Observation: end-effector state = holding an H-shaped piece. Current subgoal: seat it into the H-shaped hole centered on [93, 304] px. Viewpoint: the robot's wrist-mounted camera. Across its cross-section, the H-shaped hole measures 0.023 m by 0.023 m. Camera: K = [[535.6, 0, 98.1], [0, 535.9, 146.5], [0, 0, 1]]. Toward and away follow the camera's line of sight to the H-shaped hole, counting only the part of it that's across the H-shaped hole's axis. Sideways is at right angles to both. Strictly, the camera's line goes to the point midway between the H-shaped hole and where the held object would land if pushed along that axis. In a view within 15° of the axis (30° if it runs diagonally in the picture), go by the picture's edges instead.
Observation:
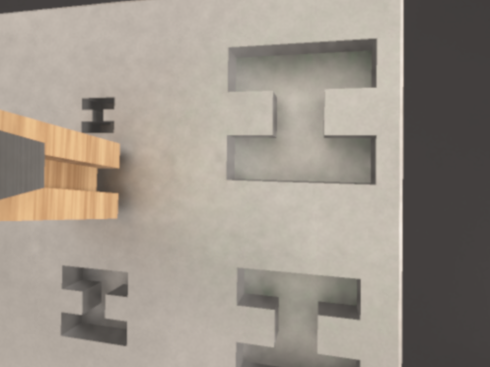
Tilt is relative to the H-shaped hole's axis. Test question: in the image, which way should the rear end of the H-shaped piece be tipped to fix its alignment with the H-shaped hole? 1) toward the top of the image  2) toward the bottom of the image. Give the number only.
2
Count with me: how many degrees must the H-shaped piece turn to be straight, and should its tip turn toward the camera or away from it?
2 degrees, away from the camera.
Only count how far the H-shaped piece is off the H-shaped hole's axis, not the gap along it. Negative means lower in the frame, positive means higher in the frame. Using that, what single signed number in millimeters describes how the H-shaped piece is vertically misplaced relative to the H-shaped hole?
+38 mm
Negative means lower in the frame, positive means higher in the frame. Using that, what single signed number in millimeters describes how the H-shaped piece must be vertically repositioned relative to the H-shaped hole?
-38 mm
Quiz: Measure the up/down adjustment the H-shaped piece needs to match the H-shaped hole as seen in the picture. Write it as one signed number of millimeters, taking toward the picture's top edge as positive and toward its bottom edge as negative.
-38 mm
